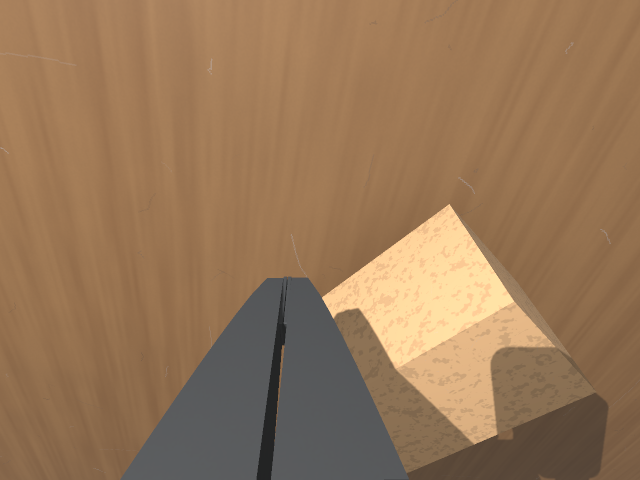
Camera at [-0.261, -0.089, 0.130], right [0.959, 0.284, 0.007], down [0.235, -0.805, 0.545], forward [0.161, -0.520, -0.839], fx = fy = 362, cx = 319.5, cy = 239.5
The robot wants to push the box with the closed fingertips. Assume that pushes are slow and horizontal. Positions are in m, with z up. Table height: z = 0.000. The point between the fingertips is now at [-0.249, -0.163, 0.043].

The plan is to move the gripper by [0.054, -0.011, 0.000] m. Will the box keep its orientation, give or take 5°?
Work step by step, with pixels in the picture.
The push goes from [288, 287] to [432, 342].
In the picture, it goes mostly right.
The center of mass is at [422, 343]. Projected to the push's height, it's at [431, 373].
The push's line passes above the center of mass.
Pushing right, above the center of mass, turns it clockwise.
Answer: No
